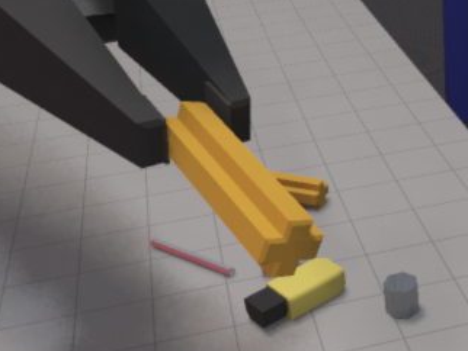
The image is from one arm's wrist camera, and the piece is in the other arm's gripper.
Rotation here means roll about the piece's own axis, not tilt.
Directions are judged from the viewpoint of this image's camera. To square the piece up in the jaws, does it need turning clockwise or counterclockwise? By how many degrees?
counterclockwise, 17°
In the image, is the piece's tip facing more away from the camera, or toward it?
toward
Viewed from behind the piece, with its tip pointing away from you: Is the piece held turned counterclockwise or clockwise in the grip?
counterclockwise
